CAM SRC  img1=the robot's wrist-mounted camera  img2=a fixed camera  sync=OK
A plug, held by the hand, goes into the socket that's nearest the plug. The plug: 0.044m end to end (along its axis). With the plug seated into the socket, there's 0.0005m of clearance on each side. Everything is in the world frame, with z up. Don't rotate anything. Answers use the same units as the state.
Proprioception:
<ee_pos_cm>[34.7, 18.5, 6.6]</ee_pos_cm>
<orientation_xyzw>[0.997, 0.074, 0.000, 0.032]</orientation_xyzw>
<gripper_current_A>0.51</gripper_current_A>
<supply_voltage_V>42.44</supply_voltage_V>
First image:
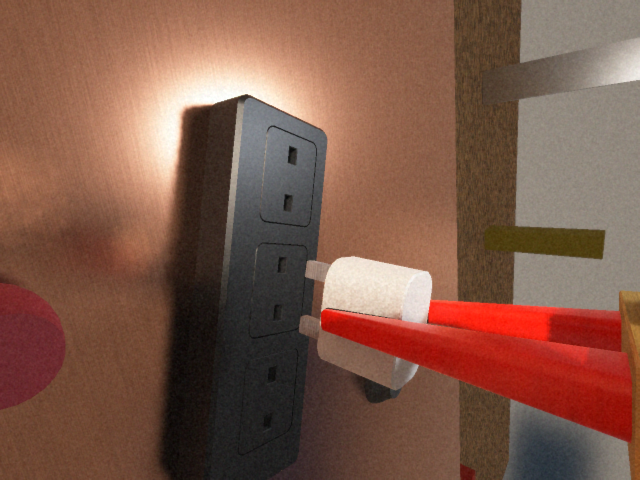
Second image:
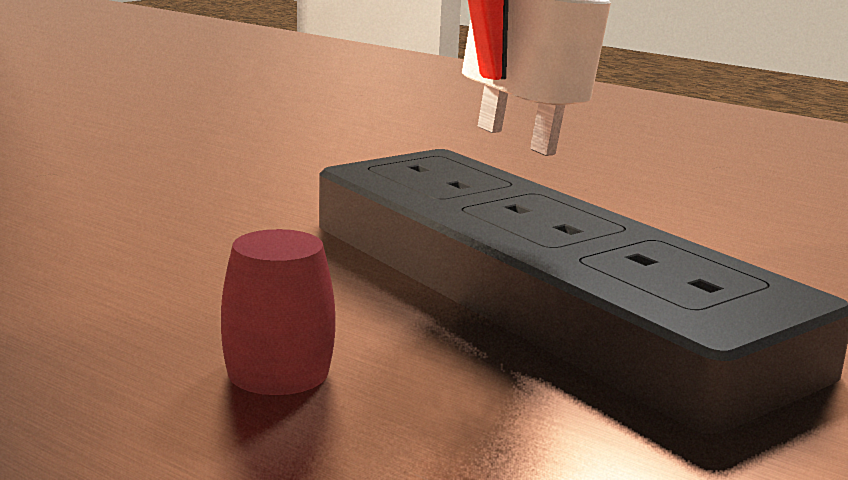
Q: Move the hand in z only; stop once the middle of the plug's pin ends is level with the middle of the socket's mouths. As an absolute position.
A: [34.7, 18.5, 4.1]
